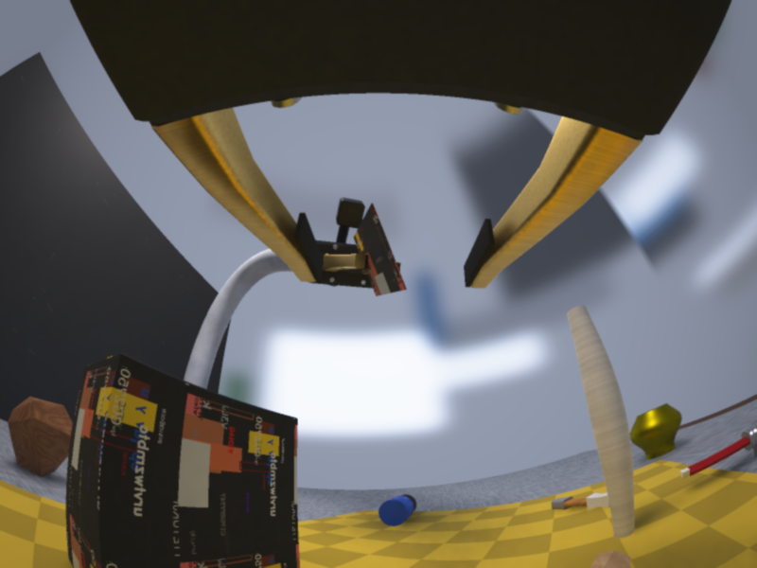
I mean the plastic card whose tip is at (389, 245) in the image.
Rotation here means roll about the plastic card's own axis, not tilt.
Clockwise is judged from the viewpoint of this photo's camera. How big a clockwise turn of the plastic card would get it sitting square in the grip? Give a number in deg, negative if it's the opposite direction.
25
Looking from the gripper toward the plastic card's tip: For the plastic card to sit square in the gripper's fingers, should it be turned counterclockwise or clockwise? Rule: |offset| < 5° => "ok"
Counterclockwise
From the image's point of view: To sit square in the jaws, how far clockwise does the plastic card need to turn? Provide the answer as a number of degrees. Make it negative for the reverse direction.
25
